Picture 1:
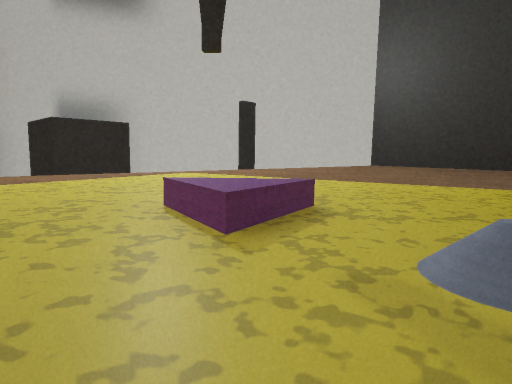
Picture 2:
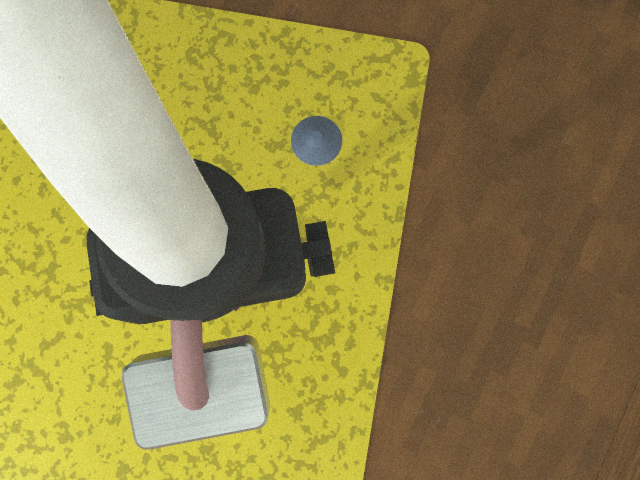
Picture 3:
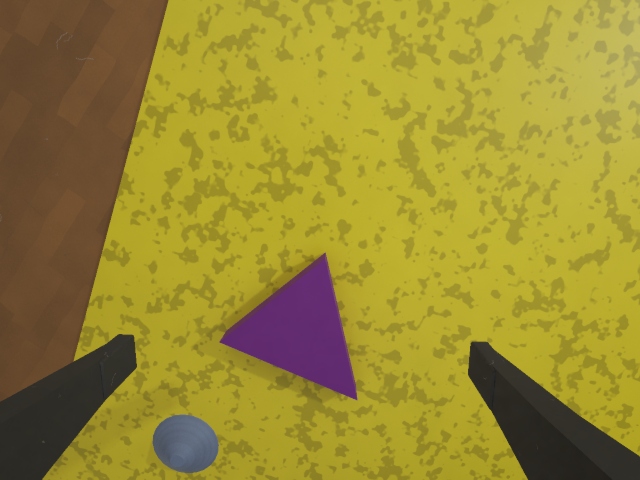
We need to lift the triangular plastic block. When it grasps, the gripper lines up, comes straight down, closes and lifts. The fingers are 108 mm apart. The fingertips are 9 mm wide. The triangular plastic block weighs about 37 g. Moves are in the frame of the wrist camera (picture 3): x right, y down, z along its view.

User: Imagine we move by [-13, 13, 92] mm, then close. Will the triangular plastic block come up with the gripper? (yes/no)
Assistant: yes

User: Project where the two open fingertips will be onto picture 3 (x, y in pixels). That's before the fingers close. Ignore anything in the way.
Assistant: [190, 327] and [382, 331]

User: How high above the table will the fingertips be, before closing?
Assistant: 6 mm

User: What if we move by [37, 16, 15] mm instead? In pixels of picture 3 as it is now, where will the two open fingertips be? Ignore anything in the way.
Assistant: [256, 381] and [555, 389]

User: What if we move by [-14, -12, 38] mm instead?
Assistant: [146, 298] and [401, 303]

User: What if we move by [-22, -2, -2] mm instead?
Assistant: [64, 346] and [400, 354]

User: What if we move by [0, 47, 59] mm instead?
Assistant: [194, 412] and [420, 418]

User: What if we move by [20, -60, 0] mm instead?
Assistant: [196, 170] and [530, 172]

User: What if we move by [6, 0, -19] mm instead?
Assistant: [125, 370] and [518, 380]

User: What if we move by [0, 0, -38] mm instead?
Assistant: [58, 398] and [534, 410]
